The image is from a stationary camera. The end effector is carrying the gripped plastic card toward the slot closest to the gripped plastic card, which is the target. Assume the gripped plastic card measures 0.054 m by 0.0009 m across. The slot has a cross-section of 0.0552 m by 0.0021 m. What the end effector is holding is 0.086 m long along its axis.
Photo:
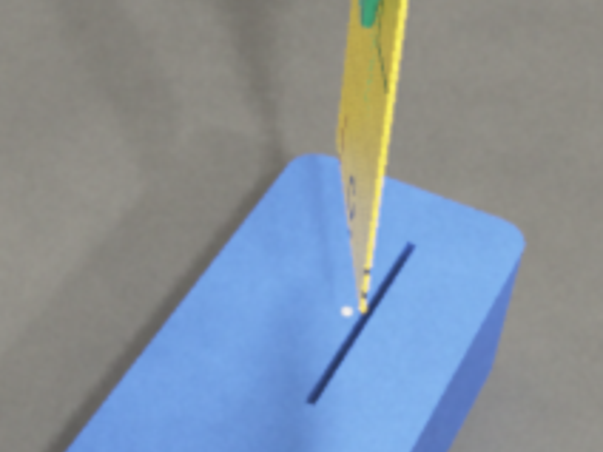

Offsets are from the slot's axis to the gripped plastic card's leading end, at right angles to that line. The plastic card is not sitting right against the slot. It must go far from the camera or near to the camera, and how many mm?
Near to the camera, by 5 mm.
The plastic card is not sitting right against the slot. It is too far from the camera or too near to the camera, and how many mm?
Too far from the camera, by 5 mm.
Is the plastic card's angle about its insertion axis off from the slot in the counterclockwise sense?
Yes.
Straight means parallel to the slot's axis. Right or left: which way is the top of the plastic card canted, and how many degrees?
Left, 2 degrees
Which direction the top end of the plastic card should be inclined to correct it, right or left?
It should be inclined to the right.
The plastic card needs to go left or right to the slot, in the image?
Right
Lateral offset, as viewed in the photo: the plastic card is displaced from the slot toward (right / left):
Left
